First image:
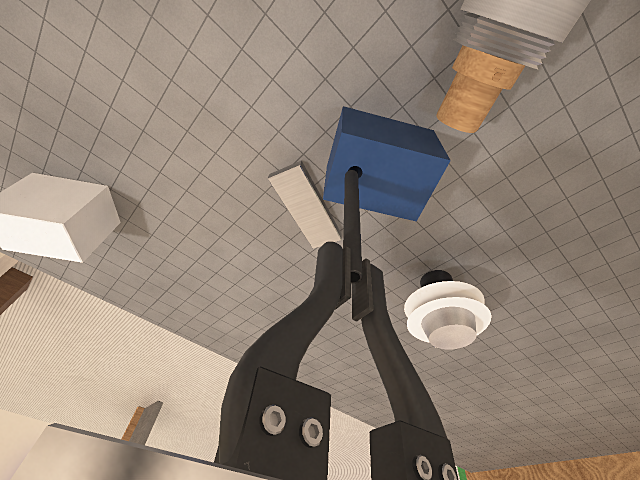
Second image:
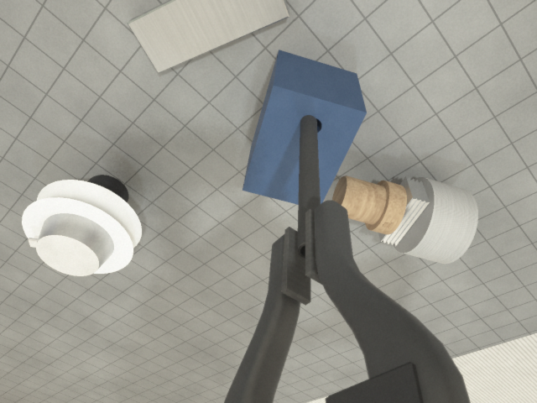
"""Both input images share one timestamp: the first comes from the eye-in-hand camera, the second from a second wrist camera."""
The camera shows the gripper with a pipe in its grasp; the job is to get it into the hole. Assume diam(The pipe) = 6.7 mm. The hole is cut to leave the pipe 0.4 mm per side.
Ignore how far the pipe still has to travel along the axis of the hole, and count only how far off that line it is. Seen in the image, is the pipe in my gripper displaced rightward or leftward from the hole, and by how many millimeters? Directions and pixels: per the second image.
Leftward, 1.6 mm
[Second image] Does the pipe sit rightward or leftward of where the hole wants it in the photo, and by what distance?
Leftward, 1.6 mm
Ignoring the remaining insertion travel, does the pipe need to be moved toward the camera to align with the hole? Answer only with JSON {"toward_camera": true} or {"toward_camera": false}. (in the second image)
{"toward_camera": false}
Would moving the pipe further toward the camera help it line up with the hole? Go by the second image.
No
